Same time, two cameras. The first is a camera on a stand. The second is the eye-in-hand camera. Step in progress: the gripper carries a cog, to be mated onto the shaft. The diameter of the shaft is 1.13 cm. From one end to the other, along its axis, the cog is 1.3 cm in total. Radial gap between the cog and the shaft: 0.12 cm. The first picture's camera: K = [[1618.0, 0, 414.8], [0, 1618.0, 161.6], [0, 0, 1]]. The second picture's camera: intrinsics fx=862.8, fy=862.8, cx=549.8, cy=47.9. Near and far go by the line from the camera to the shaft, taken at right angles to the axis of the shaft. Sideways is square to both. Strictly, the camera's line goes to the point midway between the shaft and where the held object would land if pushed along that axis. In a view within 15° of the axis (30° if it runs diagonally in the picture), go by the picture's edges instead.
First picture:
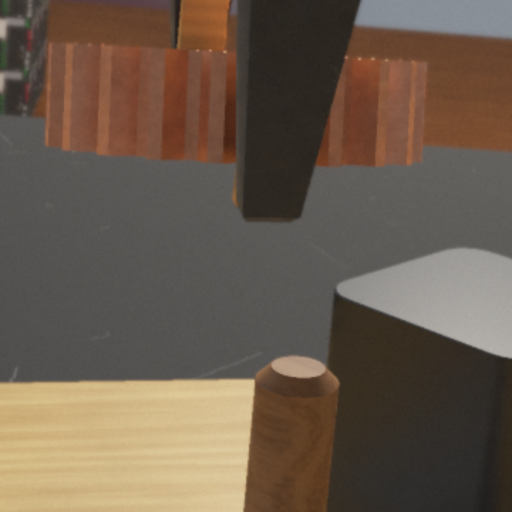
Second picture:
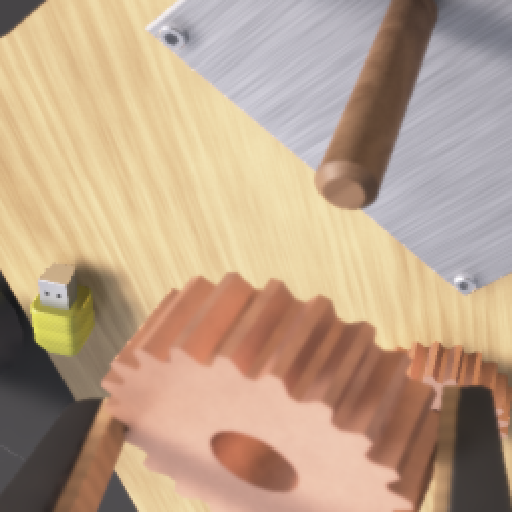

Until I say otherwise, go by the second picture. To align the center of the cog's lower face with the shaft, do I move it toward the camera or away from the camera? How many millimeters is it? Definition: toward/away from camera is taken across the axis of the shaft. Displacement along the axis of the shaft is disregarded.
10.1 mm toward
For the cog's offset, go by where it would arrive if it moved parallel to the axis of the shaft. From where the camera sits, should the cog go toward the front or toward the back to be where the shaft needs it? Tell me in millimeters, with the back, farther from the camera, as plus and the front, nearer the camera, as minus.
-10.1 mm
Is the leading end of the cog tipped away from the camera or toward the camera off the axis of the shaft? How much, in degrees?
4° toward
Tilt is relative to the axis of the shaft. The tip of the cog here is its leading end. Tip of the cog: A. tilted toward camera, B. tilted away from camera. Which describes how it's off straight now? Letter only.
A
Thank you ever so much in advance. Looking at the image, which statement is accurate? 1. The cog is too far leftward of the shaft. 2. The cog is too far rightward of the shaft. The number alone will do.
2
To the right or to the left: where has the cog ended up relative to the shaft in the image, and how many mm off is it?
To the right, 4.0 mm
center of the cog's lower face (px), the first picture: (235, 151)
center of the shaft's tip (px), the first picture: (298, 366)
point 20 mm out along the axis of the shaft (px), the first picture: (312, 224)
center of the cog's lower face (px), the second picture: (300, 384)
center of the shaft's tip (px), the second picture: (343, 193)
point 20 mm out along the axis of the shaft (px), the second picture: (307, 286)
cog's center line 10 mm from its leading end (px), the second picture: (264, 445)
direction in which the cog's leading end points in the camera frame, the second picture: [0.27, -0.54, 0.79]
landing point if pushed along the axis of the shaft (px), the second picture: (351, 238)
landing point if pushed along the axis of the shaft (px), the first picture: (217, 366)
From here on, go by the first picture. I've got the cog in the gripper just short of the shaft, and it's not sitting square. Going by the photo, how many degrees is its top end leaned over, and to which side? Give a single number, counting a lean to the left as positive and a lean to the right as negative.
2°
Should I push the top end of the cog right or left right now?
Right
